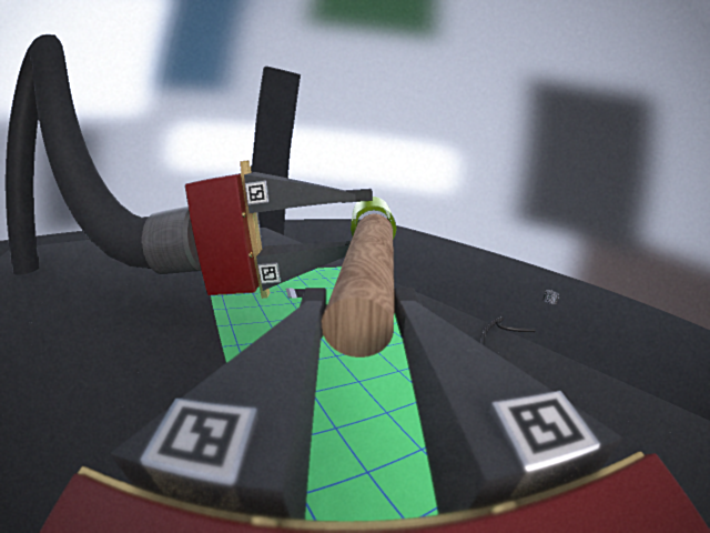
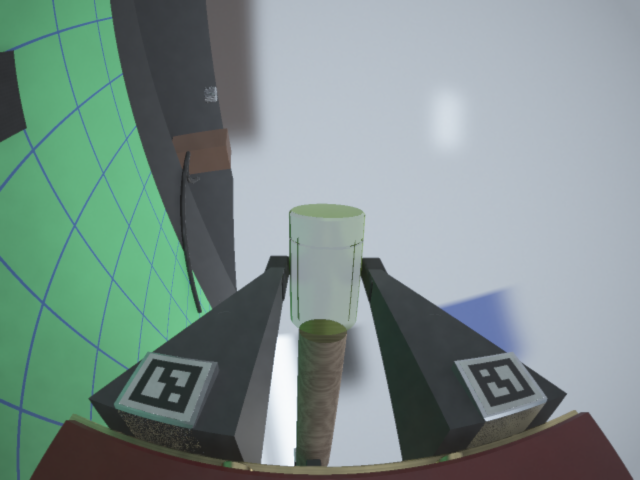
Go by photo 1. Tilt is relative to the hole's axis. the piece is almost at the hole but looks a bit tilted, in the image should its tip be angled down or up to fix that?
its tip should be angled down.
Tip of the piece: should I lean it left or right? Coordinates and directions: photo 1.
Left.
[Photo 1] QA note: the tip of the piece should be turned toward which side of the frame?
Left
